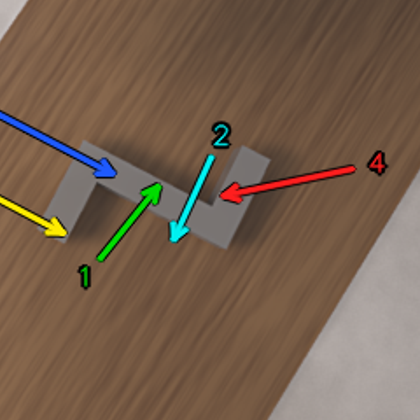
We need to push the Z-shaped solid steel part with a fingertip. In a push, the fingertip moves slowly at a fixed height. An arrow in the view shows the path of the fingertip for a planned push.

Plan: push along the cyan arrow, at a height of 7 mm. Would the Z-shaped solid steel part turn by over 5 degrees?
Yes
